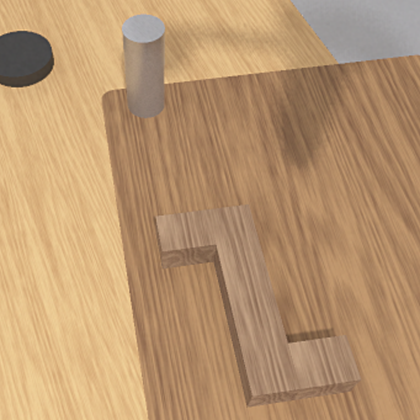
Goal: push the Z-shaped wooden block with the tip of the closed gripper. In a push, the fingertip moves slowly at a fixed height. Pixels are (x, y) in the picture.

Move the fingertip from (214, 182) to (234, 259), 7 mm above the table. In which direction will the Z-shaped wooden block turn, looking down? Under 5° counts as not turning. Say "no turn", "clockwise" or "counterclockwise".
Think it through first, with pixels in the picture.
In the picture, it goes mostly down.
The center of mass is at (248, 299).
The push's line passes through the center of mass.
Pushing down, through the center of mass, slides it with almost no turn.
Answer: no turn
